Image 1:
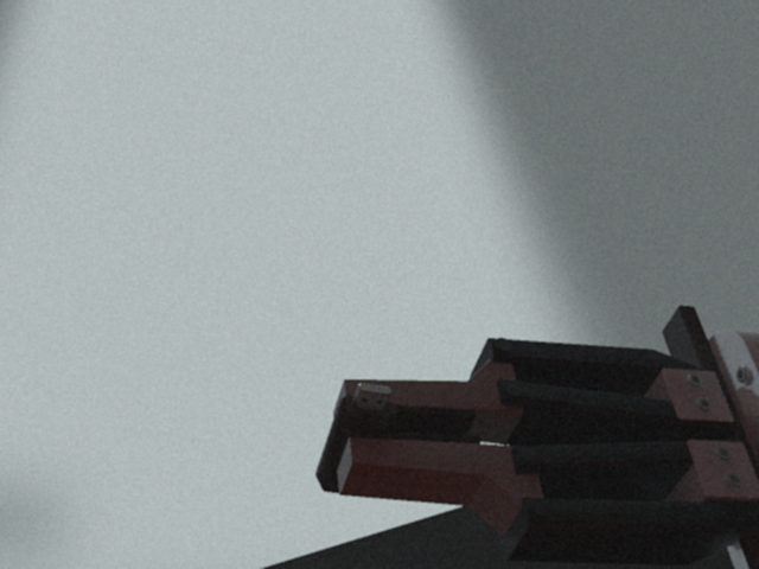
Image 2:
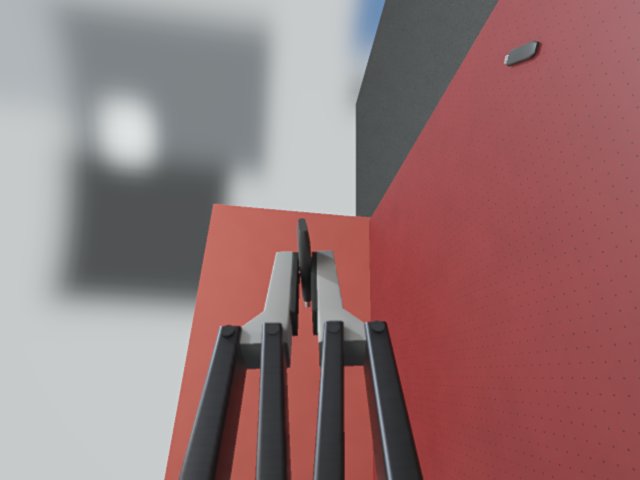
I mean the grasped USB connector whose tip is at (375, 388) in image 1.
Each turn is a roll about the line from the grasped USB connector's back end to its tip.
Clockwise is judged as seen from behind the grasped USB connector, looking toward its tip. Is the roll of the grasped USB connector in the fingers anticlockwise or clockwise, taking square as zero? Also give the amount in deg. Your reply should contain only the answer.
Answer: 6° anticlockwise
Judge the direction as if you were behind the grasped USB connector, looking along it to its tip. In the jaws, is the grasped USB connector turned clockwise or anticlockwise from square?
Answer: anticlockwise
